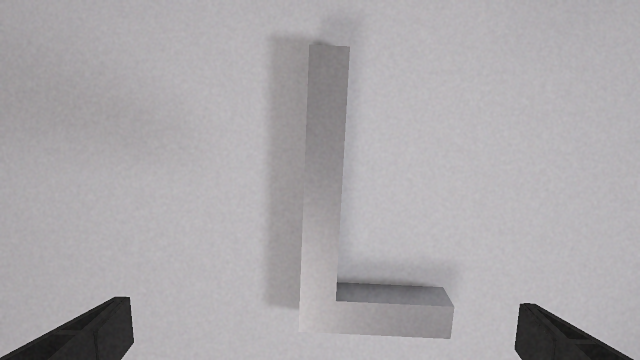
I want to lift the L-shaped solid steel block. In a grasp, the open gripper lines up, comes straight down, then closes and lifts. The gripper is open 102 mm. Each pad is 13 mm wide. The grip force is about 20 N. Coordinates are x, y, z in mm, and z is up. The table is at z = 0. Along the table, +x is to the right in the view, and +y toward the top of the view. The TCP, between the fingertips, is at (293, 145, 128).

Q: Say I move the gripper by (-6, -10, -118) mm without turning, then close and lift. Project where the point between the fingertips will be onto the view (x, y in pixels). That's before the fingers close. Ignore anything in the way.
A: (313, 222)

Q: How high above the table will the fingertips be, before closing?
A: 10 mm

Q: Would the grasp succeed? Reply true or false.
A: true

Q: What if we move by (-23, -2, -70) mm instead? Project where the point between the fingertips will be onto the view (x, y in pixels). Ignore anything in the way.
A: (271, 237)

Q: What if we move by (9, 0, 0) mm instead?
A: (359, 323)

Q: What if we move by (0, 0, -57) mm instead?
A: (324, 244)
